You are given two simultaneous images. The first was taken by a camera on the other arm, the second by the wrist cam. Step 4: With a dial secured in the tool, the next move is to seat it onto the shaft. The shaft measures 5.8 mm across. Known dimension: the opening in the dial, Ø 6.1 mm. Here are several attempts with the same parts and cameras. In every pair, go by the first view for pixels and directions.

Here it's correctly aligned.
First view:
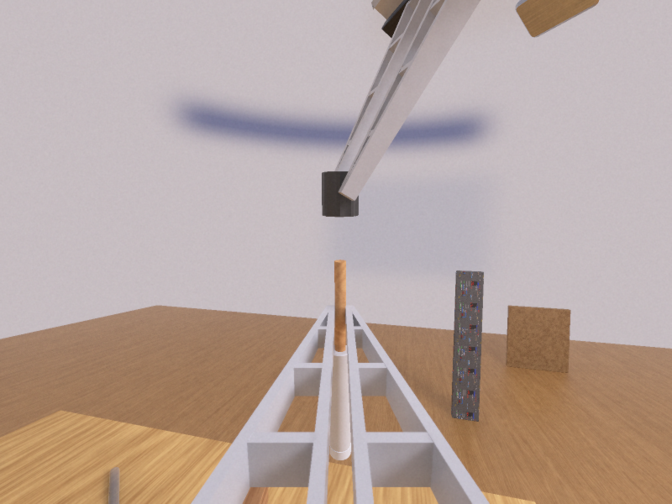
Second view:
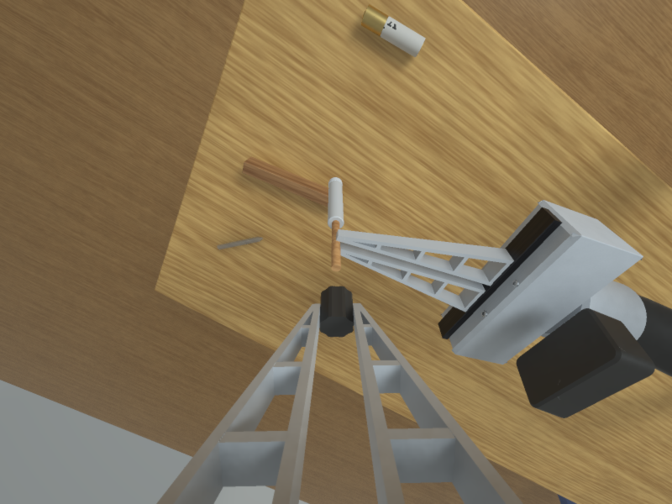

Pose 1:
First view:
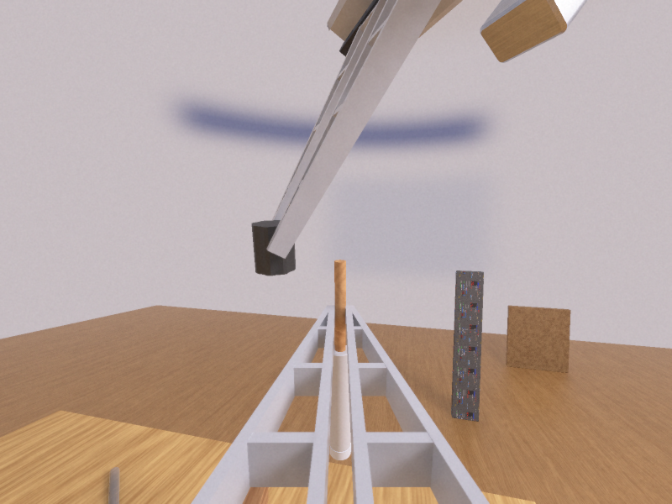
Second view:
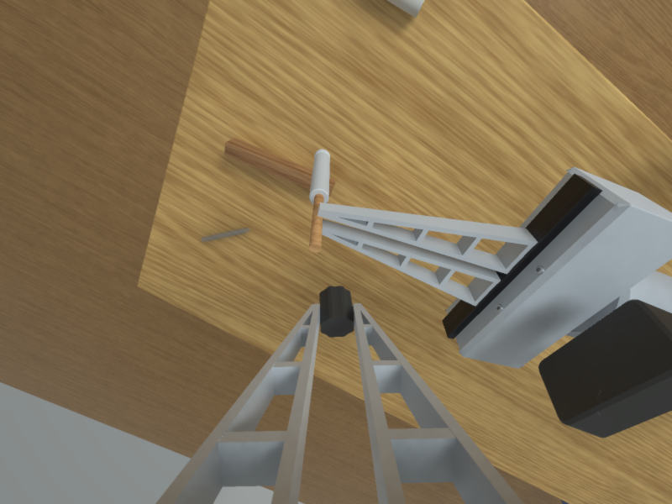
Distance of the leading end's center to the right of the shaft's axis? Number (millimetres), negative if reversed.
-29.8
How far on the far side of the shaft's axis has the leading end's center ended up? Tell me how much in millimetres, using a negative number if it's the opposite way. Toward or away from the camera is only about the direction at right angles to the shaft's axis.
-16.1
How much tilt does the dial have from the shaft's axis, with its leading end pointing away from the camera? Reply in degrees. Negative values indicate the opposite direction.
+4

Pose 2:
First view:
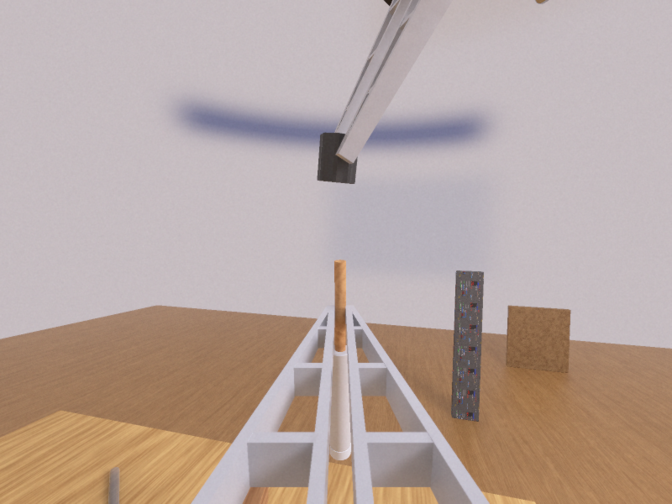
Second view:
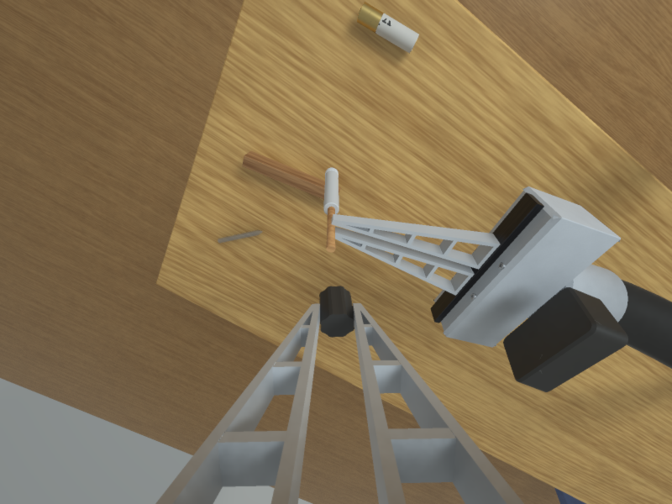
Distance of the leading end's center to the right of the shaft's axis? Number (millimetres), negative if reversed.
-2.0
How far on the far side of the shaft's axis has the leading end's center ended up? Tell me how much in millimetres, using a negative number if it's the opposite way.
-3.2
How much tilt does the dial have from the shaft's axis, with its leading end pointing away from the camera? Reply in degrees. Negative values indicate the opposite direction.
+2

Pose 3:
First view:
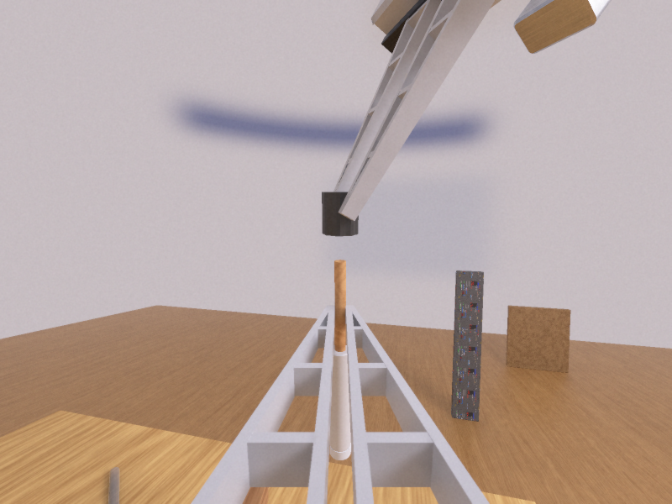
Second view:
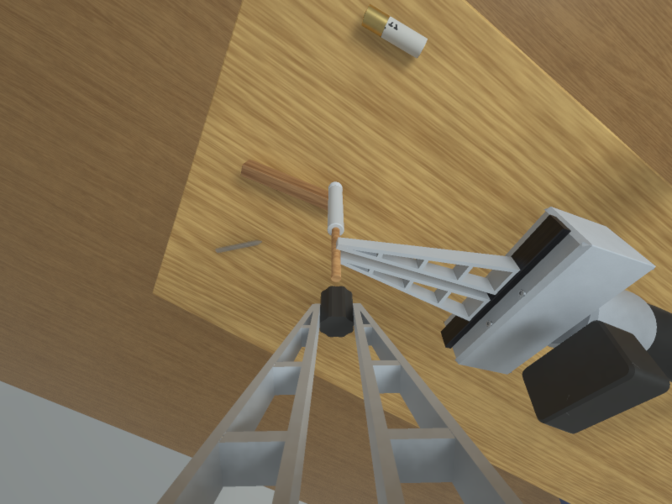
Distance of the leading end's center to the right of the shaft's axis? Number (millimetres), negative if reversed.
0.0
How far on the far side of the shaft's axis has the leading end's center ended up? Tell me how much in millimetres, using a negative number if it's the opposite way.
-0.1
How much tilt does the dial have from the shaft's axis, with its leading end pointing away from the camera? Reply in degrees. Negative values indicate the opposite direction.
0

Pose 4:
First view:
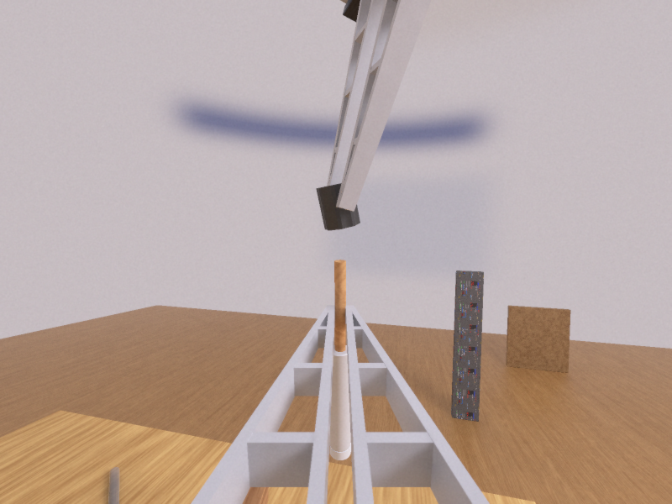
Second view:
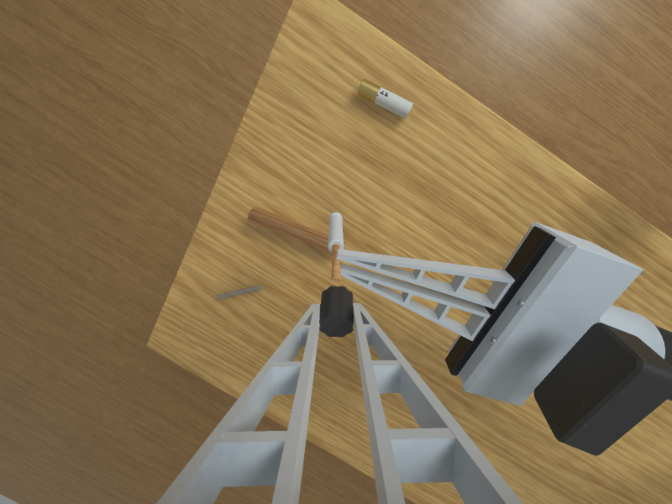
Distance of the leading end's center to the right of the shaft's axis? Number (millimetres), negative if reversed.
+1.2
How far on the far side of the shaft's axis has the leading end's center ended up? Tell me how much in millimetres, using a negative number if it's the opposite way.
-0.1
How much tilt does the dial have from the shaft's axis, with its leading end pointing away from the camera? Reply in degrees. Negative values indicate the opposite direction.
+2
